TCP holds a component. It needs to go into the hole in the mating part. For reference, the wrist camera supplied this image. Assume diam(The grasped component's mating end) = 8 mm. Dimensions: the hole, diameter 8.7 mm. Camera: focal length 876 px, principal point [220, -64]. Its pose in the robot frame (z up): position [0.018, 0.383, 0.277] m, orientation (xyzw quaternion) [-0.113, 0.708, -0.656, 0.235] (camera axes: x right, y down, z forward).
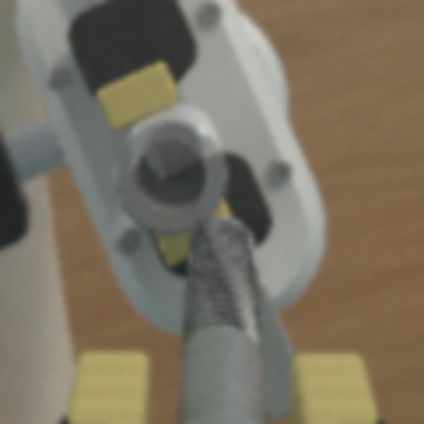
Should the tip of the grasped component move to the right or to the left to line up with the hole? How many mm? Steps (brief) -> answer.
Tip at [221, 245], hole at [170, 176]
Gap along the axis ≈ 1.1 mm
Pushed straight in, it lands at [220, 243]
Its miss has a component of 50.1 px to the right
Scale that way ≈ 8.24 px/mm
Offset = 50.1 / 8.24 = 6.1 mm
Final answer: 6.1 mm left
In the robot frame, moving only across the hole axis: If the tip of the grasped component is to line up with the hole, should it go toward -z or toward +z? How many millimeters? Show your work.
Move to the right ≈ -6.1 mm, along [-0.84, -0.50, -0.19]
Move toward the bottom of the picture ≈ -7.9 mm, along [0.09, 0.22, -0.97]
z: -6.1 × -0.19 + -7.9 × -0.97 = 8.8 mm
Final answer: 8.8 mm +z
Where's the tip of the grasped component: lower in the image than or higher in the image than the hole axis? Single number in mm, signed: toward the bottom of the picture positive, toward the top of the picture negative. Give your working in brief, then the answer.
Tip at [221, 245], hole at [170, 176]
Gap along the axis ≈ 1.1 mm
Pushed straight in, it lands at [220, 243]
Its miss has a component of 66.8 px toward the bottom of the picture
Scale that way ≈ 8.49 px/mm
Offset = 66.8 / 8.49 = 7.9 mm
Final answer: 7.9
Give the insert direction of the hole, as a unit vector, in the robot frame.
[0.53, -0.84, -0.14]
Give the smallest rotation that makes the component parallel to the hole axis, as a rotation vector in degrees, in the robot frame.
[14, 8, 5]
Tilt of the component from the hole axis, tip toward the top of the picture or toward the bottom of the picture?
up
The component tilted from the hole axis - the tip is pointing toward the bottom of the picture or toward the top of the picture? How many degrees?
17° up
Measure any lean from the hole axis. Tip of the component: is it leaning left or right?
Right.
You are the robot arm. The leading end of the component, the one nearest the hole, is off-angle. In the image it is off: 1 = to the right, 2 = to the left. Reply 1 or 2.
1
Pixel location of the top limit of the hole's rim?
[171, 140]
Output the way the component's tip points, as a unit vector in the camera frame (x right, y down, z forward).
[0.00, -0.17, 0.99]
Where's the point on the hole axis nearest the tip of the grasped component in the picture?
[170, 178]
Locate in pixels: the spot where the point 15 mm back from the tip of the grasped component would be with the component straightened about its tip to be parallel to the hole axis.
[226, 278]
